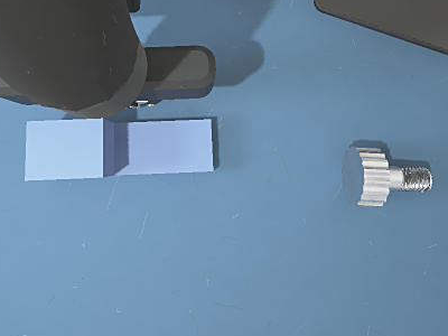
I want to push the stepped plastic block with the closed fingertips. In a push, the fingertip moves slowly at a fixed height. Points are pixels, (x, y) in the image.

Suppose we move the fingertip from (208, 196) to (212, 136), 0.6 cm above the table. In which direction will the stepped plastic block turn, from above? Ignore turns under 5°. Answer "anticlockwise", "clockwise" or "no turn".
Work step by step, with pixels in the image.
In the image, it goes mostly up.
The center of mass is at (103, 149). Projected to the push's height, it's at (108, 149).
The push's line passes right of the center of mass.
Pushing up, right of the center of mass, turns it counterclockwise.
Answer: anticlockwise
